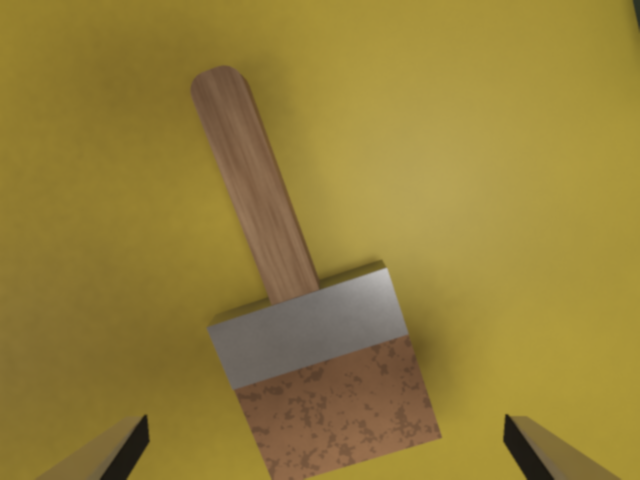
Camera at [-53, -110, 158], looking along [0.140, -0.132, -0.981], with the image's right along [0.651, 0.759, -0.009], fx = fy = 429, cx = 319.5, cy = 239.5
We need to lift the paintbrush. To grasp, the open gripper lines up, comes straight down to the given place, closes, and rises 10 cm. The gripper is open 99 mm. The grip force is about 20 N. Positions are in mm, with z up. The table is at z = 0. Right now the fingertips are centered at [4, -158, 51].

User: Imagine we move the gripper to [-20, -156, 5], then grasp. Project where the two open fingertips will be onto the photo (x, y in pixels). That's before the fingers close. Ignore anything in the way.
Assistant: [155, 305] and [419, 304]

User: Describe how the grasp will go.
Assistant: It's held firmly, and lifts cleanly.

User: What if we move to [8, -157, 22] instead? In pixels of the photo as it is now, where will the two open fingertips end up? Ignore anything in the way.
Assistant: [192, 382] and [478, 381]

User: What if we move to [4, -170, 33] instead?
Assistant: [145, 414] and [449, 414]
